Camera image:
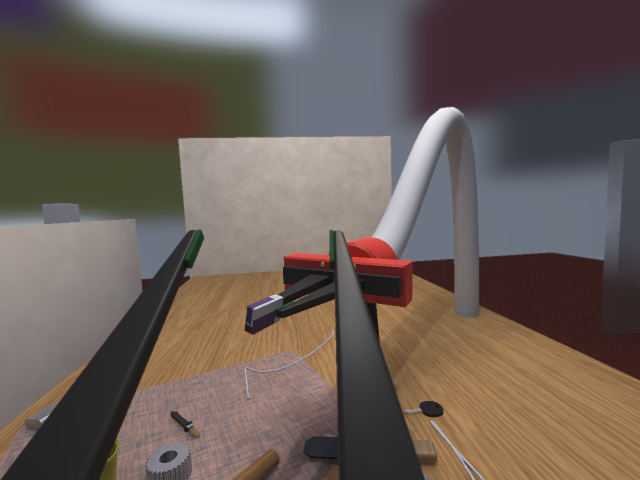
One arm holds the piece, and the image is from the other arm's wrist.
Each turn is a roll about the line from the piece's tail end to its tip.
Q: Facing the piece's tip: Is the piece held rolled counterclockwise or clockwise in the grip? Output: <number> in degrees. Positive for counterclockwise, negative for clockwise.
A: -11
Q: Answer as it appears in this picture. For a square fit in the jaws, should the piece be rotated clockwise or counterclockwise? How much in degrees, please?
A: counterclockwise, 11°
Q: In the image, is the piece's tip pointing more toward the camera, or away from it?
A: toward
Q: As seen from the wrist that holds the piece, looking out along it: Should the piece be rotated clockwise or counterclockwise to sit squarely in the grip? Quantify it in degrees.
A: clockwise, 11°
